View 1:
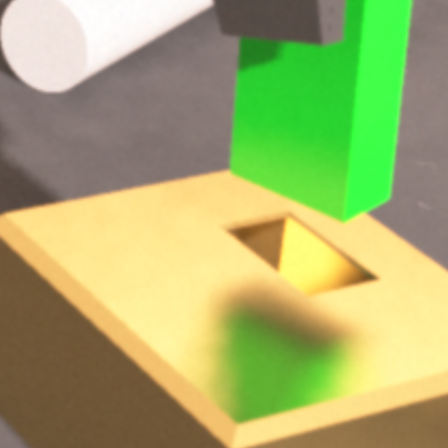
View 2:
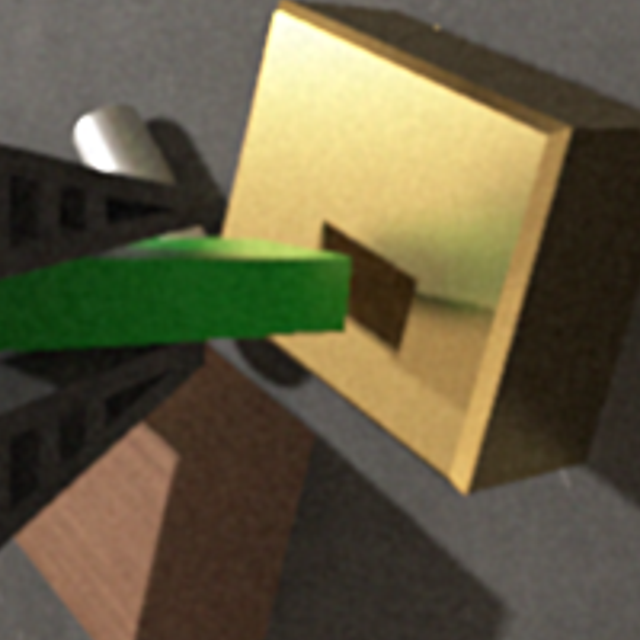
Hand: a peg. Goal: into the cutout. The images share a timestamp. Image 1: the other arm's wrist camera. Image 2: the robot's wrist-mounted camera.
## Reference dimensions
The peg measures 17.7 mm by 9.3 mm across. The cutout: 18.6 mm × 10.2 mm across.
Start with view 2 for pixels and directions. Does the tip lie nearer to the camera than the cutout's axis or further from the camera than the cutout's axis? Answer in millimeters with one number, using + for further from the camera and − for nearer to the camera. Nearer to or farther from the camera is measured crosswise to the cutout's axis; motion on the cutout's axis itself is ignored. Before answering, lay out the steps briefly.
View 2: tip at (300, 283), cutout at (359, 286)
View 1: tip at (308, 186), cutout at (298, 251)
Let g be the gap along the axis, d the offset away from view 2's camera, and s the offset downward in view 2
s ≈ -1.0 mm
In view 2 it looks 7.5 mm out along the axis: 0.72 g + 0.69 d = 7.5
In view 1 it looks 8.3 mm out along the axis: 0.89 g - 0.17 d + 0.43 s = 8.3
Solving: g = 9.9 mm, d = 0.5 mm
=> 0.5

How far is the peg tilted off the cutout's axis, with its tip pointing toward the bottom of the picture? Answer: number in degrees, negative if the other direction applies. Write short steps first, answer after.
Tip at (300, 283)
30 mm back along its center line: (110, 287)
If it were straight, that would be at (106, 301)
The difference has a component of 13.2 px toward the top of the picture
At about 8.83 px/mm, that's 13.2 / 8.83 = 1.5 mm
Its tail end leans asin(1.5 / 30) = 3° that way, so its tip points toward the bottom of the picture
=> 3

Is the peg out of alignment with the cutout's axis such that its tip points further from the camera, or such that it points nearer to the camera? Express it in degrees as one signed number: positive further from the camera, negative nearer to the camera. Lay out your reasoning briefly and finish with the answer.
If it were straight, the peg would be seen about 49° from end-on
It's seen about 47° from end-on
Its tail end leans 49 - 47 = 2° nearer to the camera, so its tip points further from the camera
=> 2

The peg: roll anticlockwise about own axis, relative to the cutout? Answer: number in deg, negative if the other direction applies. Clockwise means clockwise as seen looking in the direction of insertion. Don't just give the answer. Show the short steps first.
Across its tip, its midline runs from (297, 319) to (304, 247)
Matched to the cutout, that would run from (291, 316) to (310, 250)
So it's rolled about 17° anticlockwise
=> 17
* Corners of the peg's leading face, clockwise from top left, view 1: (229, 173), (275, 150), (389, 198), (344, 224)
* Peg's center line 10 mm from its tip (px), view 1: (315, 114)
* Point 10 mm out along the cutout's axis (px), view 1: (308, 181)
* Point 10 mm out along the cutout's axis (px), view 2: (303, 291)
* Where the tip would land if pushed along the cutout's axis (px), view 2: (355, 278)
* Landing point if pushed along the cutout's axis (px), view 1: (298, 256)
